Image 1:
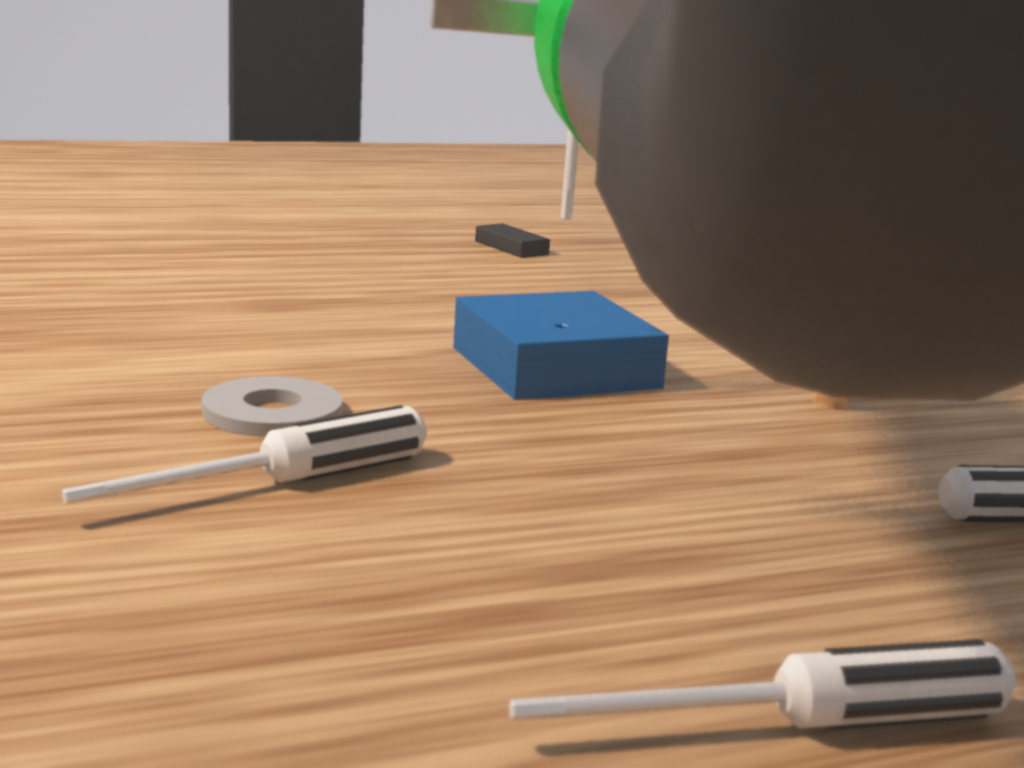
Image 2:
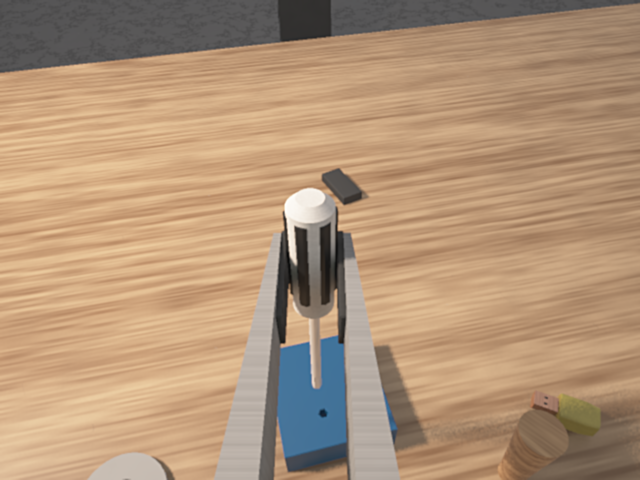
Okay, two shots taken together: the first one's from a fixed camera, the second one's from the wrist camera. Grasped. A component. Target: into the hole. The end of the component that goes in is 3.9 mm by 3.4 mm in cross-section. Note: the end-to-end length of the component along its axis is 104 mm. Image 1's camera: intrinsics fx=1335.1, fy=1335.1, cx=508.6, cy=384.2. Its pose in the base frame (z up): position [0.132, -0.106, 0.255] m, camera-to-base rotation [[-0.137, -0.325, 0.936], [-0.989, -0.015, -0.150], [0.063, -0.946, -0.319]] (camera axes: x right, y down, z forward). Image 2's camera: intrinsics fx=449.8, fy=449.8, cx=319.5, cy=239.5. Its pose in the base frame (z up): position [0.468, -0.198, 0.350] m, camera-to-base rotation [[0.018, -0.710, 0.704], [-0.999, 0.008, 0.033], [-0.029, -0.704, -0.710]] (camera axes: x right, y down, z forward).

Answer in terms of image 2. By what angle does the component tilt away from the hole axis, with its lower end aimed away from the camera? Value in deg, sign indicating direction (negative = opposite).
-1
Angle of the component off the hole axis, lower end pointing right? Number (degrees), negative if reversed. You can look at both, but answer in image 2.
-1
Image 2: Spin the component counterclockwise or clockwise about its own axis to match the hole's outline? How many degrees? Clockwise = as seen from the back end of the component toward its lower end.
Hard to tell from this view: somewhere between 7° clockwise and 24° counterclockwise. I'd look again from closer, or from another side.
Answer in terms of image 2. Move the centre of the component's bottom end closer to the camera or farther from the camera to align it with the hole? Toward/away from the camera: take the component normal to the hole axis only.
Farther
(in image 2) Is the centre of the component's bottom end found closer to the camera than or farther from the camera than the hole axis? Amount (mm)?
4 mm closer
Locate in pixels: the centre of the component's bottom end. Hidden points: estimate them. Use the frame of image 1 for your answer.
(566, 218)
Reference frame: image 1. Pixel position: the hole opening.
(561, 325)
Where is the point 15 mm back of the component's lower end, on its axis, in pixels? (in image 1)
(570, 173)
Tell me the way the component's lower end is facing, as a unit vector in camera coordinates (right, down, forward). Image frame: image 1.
[-0.07, 0.95, 0.30]
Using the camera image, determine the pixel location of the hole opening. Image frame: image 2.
(323, 413)
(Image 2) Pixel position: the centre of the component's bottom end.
(316, 385)
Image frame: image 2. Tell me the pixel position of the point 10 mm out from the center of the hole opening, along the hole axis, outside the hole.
(323, 404)
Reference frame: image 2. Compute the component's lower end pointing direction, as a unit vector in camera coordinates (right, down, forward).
[0.01, 0.72, 0.69]
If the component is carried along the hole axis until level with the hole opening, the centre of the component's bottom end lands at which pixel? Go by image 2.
(319, 421)
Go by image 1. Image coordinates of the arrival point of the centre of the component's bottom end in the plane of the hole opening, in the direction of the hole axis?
(557, 329)
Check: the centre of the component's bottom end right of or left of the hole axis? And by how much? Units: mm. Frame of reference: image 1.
1 mm left
